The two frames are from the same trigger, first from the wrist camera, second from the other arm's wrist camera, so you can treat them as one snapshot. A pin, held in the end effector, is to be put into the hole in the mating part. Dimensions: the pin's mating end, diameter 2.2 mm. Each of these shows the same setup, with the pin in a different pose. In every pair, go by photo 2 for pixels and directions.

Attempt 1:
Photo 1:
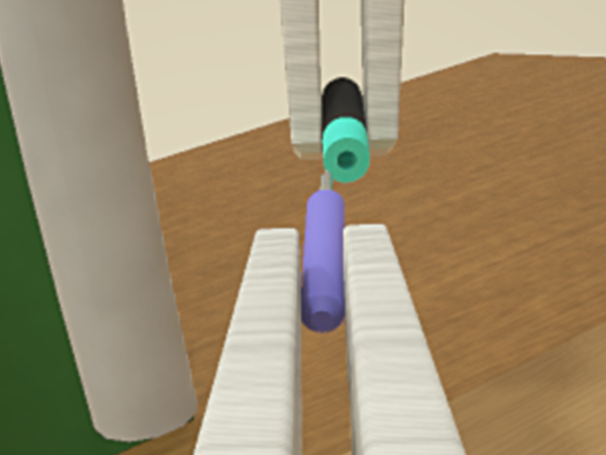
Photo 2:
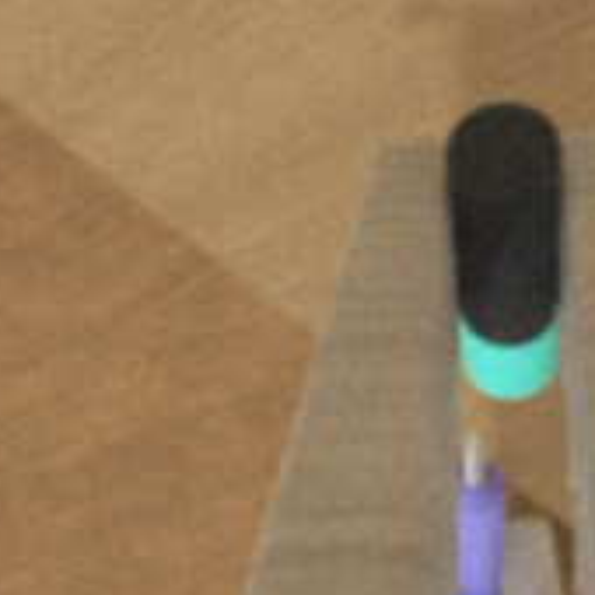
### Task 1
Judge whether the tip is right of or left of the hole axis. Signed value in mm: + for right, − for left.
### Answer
-4.1
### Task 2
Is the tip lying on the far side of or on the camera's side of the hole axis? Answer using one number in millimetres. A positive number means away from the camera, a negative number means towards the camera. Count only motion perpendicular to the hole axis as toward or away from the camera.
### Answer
-2.8
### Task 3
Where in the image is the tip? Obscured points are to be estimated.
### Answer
(474, 431)
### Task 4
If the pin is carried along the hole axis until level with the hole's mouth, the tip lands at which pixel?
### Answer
(470, 383)
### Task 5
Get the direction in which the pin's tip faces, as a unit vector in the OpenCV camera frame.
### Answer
[-0.05, -0.36, -0.93]
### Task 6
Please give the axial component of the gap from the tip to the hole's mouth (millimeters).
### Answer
11.3 mm

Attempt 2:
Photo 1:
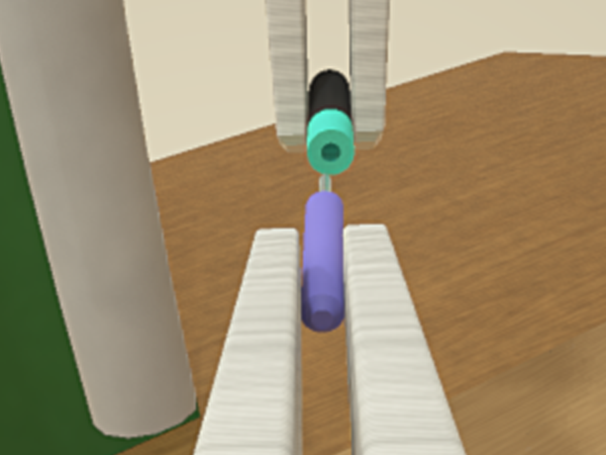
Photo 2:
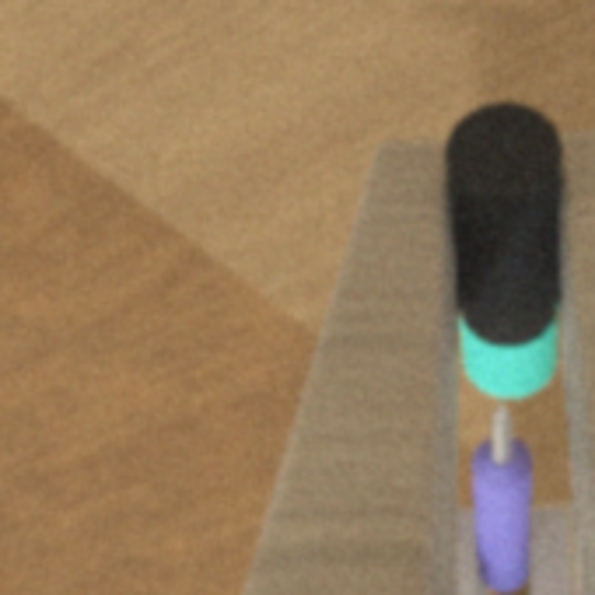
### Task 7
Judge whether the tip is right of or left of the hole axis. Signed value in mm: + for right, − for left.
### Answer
-1.1
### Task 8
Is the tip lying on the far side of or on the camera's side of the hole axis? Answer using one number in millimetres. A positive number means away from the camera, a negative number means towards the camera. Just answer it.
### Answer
-0.3
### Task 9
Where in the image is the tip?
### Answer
(501, 403)
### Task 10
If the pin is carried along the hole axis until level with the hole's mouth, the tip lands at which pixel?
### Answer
(499, 358)
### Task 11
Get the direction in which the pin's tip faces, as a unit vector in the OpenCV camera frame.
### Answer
[-0.07, -0.37, -0.93]
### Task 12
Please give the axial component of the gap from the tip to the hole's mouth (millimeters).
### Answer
10.4 mm

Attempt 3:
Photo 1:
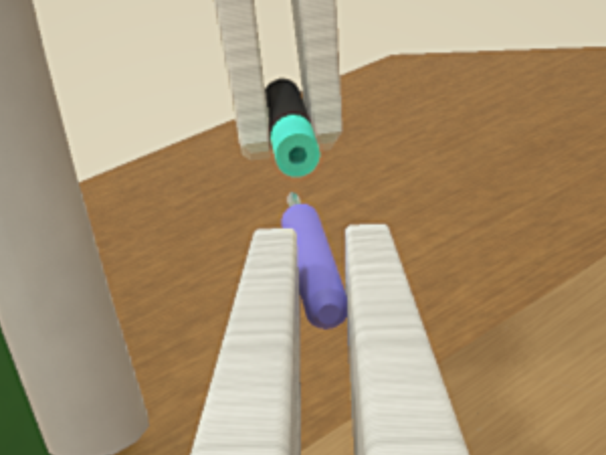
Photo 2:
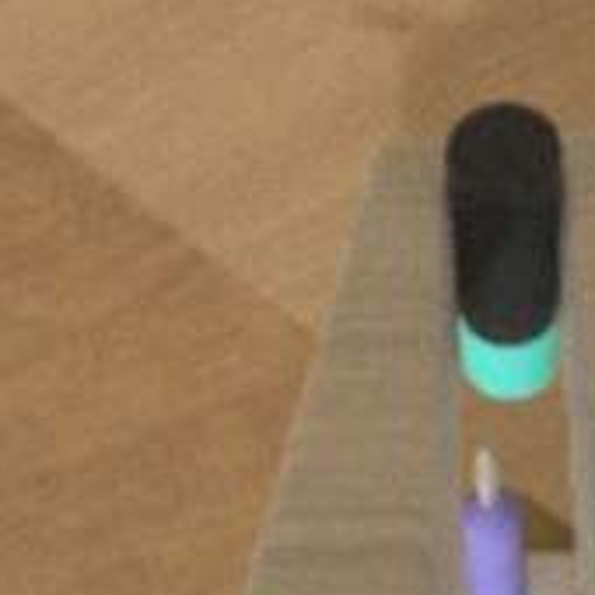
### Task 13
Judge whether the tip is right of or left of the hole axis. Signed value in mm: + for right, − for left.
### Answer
-3.3
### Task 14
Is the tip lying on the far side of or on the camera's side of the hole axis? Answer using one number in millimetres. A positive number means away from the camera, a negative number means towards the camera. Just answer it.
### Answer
-0.9
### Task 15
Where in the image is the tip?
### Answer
(483, 447)
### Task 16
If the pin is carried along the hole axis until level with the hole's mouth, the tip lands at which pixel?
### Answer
(477, 365)
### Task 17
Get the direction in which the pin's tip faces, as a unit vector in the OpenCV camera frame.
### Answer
[-0.09, -0.44, -0.89]
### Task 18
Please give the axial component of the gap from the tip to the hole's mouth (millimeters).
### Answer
19.8 mm

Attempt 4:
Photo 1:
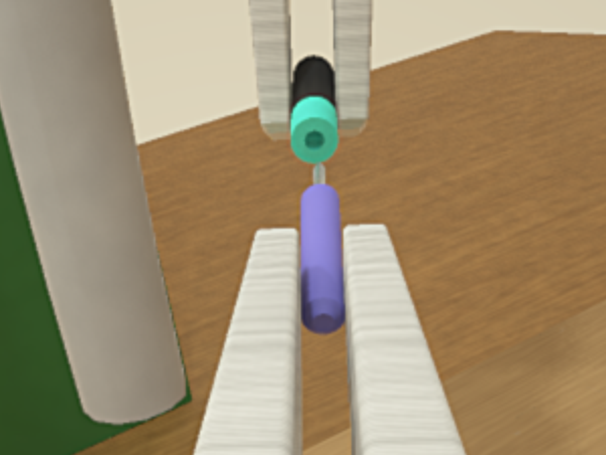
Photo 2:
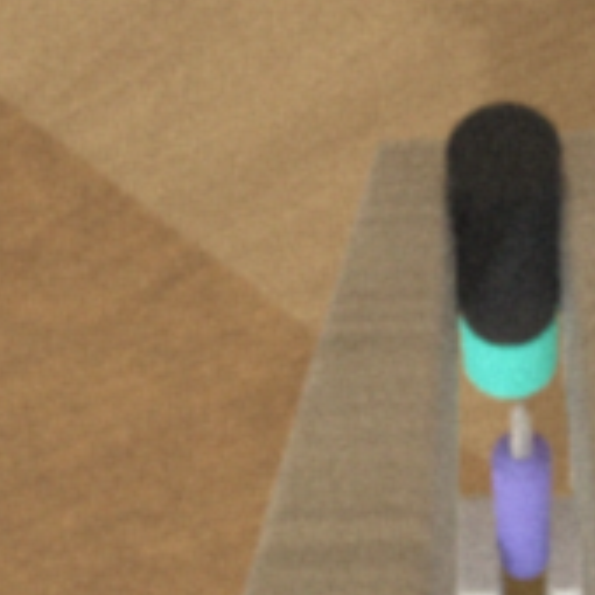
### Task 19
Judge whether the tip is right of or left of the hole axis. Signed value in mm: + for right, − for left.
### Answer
+0.8
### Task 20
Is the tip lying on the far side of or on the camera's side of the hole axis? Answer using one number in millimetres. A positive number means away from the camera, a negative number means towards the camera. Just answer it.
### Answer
-0.2
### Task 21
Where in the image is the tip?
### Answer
(520, 402)
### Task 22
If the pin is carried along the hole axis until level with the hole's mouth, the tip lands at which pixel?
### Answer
(519, 356)
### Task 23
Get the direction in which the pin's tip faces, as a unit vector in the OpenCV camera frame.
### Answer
[-0.08, -0.34, -0.94]
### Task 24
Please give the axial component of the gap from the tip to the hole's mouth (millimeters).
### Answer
10.5 mm
